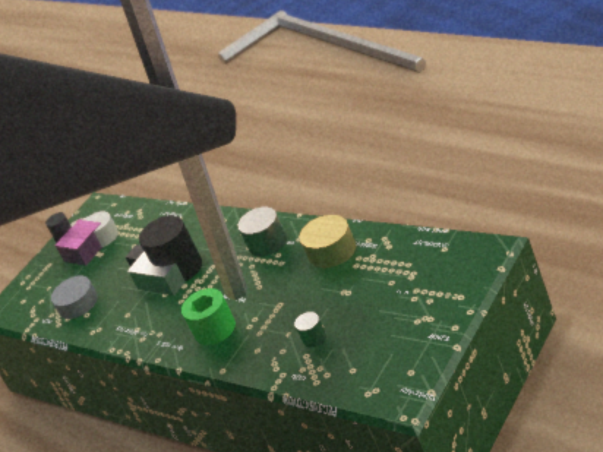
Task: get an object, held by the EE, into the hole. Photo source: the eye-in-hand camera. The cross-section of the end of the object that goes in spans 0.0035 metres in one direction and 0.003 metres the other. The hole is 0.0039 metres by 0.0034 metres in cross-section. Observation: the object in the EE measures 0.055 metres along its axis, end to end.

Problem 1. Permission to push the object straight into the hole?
No. Tilt the object's rear end 5° left and 7° farther from the camera, pivoting on its leading end. Turn it 2° counterclockwise, as seen from its rear end. Shift the object 5.3 mm left and 4.9 mm farther from the camera. Then guide it straight in.

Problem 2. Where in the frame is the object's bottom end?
(237, 292)

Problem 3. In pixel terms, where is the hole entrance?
(202, 303)

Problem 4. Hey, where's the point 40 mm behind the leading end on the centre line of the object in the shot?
(158, 68)

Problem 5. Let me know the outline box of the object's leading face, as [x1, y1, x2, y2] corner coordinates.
[226, 284, 247, 301]

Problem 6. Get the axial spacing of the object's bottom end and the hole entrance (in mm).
2.6 mm

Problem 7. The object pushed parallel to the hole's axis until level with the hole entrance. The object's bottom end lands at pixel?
(243, 306)
